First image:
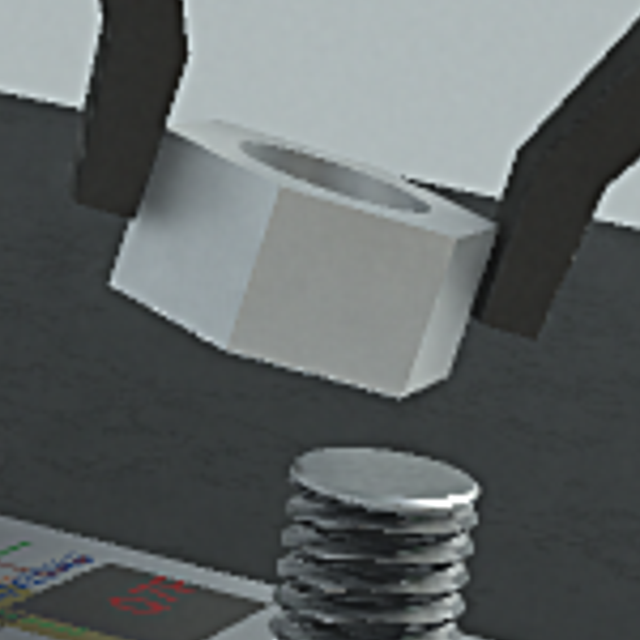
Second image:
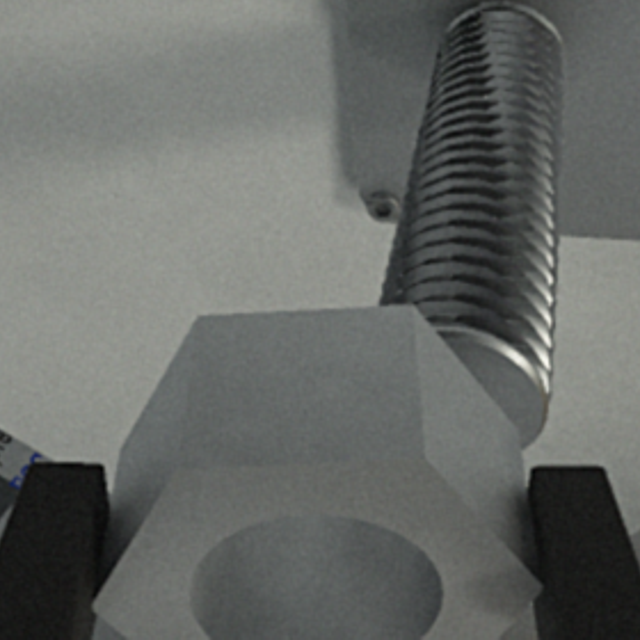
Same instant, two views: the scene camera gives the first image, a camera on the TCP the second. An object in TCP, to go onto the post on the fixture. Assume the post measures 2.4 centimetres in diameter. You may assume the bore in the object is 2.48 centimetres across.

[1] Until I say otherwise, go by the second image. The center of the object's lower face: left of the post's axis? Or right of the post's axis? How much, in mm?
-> Left, 14.8 mm

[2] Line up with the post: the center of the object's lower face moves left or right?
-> Right
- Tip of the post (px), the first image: [387, 472]
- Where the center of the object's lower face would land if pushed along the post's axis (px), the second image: [341, 346]
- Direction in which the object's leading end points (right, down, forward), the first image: [-0.33, 0.93, 0.17]
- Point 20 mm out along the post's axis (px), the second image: [435, 537]
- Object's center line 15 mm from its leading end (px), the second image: [316, 551]

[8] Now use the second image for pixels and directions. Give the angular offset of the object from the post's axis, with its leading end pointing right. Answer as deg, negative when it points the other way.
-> -11
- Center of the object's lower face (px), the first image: [281, 332]
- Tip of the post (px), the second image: [453, 404]

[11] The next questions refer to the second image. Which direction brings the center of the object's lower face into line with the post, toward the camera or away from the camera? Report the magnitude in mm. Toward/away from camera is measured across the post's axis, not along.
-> Away, 5.5 mm

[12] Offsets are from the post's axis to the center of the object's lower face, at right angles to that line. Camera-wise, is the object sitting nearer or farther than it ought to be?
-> nearer
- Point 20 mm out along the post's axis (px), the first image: [410, 315]
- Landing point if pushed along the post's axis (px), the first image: [266, 447]
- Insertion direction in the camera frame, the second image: [0.17, -0.52, 0.84]
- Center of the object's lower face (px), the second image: [318, 437]
